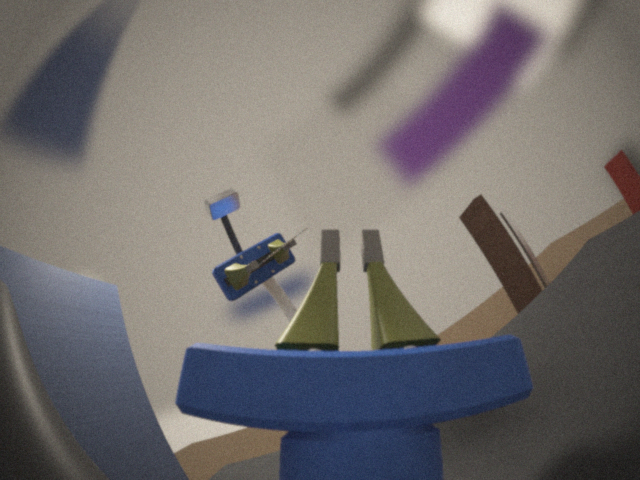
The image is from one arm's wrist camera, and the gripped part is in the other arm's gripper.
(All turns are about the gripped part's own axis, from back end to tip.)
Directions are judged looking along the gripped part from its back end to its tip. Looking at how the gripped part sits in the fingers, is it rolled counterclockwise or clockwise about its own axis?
Clockwise
